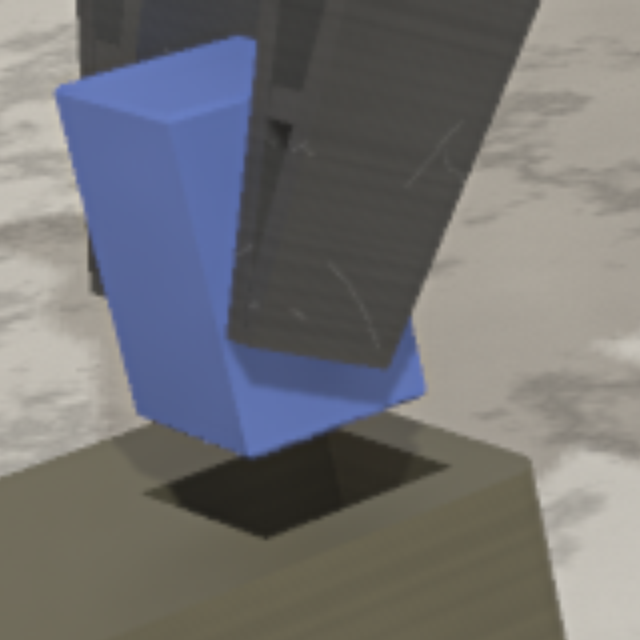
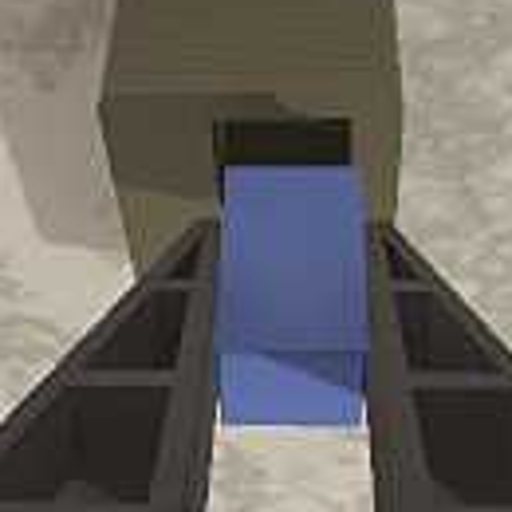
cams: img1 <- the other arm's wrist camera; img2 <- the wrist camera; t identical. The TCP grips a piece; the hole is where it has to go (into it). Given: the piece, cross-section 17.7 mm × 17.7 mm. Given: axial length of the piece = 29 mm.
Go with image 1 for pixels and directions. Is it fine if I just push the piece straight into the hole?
No. Shift the piece 1.4 mm away from the viewer. Then slide it straight in.
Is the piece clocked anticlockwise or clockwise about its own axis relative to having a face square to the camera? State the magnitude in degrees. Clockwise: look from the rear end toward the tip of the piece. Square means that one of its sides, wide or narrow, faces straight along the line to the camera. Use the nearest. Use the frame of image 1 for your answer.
Anticlockwise, 28.4°
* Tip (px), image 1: (283, 408)
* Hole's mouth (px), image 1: (296, 479)
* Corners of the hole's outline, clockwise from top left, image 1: (139, 493), (324, 424), (452, 466), (265, 539)
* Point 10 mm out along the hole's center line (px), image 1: (270, 370)
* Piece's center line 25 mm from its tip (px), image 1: (215, 119)
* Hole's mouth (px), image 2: (283, 166)
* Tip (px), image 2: (293, 207)
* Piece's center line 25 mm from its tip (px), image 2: (291, 366)
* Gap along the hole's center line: 7.0 mm
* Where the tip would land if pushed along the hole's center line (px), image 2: (293, 168)
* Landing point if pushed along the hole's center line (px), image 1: (300, 484)
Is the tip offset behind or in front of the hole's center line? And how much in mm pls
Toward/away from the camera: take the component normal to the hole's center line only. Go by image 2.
Behind, 0.4 mm
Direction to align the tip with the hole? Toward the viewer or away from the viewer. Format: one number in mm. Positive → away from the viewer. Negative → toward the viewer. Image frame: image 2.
-0.4
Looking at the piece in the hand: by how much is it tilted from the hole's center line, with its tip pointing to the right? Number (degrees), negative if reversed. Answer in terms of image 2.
0.0
